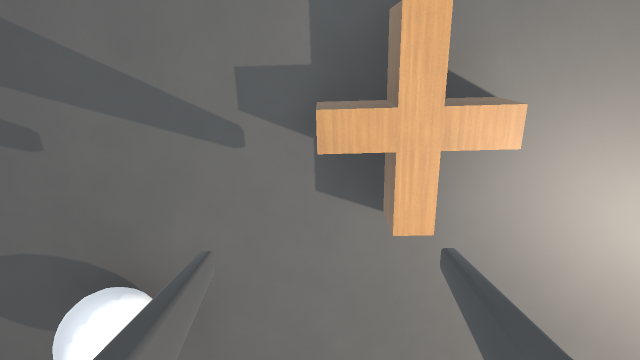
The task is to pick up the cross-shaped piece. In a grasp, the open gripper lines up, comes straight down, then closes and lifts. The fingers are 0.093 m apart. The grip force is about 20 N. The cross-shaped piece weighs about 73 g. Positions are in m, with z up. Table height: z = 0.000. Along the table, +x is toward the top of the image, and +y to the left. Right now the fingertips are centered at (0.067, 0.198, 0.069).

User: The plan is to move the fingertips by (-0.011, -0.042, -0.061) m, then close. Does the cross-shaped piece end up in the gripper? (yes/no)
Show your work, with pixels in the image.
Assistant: Open fingertips: (318, 222) and (479, 220)
Their height above the table: 0.008 m
Way in: clear.
The fingers overlap it by 0.023 m from their tips.
Width at the pads: 0.020 m
Once gripped, the pads press on it head-on.
Weight: about 73 g
Center of mass: (412, 123), 0.055 m horizontally from the middle of where it's gripped
The pads can hold that.
Answer: yes

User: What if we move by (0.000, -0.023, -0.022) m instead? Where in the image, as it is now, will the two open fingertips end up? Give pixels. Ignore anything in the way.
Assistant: (277, 235) and (475, 232)

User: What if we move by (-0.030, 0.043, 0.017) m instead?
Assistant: (100, 350) and (335, 348)

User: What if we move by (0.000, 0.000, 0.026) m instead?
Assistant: (191, 301) and (464, 298)

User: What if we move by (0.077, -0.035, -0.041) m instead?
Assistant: (302, 62) and (510, 58)

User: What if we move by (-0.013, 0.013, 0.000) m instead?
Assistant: (186, 286) and (405, 284)

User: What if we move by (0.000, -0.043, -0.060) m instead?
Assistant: (319, 204) and (483, 201)

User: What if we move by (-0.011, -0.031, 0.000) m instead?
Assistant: (288, 284) and (510, 282)

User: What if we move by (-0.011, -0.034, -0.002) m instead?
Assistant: (296, 281) and (516, 279)
